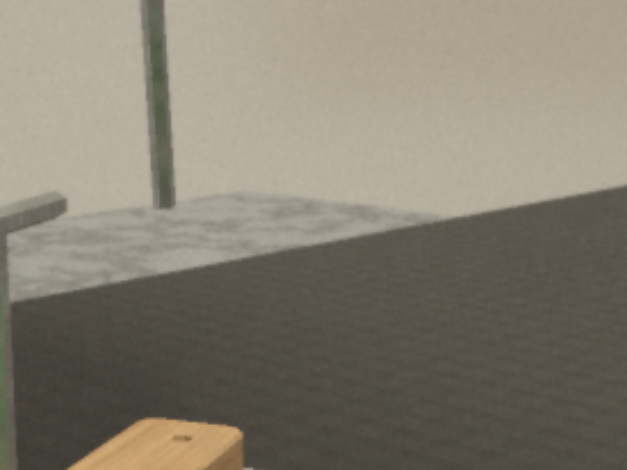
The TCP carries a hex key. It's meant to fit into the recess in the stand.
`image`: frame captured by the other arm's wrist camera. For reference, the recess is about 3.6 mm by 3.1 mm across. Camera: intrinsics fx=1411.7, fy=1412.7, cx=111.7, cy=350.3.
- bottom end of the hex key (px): (164, 207)
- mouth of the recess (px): (180, 437)
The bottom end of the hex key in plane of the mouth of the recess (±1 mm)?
no
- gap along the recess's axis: 33.0 mm
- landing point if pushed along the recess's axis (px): (168, 435)
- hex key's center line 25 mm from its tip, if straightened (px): (161, 21)
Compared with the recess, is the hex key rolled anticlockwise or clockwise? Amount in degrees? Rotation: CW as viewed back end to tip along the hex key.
Can't tell exactly from this view: somewhere between 12 deg clockwise and 34 deg anticlockwise. I'd look again from closer, or from another side.
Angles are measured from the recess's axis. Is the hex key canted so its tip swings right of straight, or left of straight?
Right
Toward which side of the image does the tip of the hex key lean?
Right
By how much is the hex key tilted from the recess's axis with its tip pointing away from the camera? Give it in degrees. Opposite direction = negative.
+2
